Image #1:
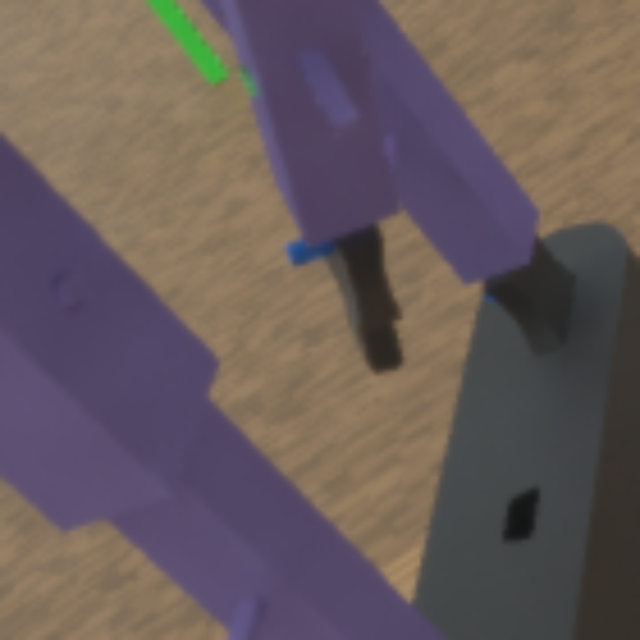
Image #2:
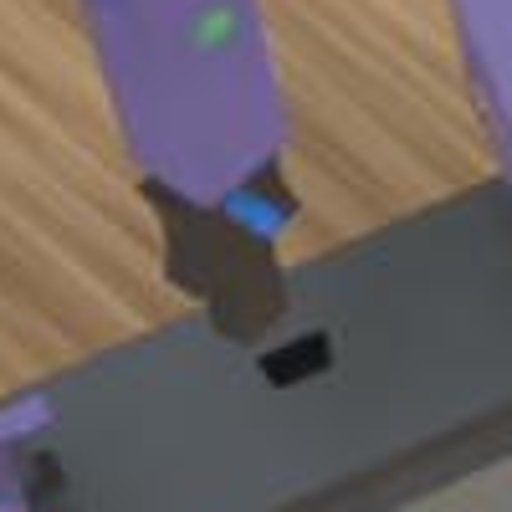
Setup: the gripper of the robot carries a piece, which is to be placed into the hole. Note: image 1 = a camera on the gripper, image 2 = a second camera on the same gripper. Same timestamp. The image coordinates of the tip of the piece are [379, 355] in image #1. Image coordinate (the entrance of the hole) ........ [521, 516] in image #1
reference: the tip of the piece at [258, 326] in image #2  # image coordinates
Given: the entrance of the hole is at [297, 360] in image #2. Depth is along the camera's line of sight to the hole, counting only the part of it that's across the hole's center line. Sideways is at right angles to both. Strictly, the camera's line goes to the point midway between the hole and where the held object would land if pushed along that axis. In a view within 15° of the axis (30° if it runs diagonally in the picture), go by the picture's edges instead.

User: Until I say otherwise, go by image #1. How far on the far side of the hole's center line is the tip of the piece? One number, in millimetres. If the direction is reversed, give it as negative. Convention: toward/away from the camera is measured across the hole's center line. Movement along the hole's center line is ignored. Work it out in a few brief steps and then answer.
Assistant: Tip at [379, 355], hole at [521, 516]
Gap along the axis ≈ 21.8 mm
Pushed straight in, it lands at [521, 516]
Its miss has a component of 0.3 px toward the camera
Scale that way ≈ 6.8 px/mm
Offset = 0.3 / 6.8 = 0.0 mm
Final answer: 0.0
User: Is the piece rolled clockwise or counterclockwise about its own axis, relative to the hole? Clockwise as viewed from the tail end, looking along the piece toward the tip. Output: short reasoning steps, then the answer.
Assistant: Across its tip, its midline runs from [367, 360] to [391, 350]
Matched to the hole, that would run from [367, 355] to [392, 355]
So it's rolled about 28° counterclockwise
Final answer: counterclockwise
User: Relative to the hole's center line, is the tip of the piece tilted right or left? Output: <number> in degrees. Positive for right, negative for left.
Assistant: -16
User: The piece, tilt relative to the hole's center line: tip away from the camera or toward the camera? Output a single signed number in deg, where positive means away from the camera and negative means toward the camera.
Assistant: 24
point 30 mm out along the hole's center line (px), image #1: [319, 288]
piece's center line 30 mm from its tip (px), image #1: [311, 98]
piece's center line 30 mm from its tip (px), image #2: [178, 39]
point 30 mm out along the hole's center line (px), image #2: [240, 311]
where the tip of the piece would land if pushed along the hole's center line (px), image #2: [297, 360]
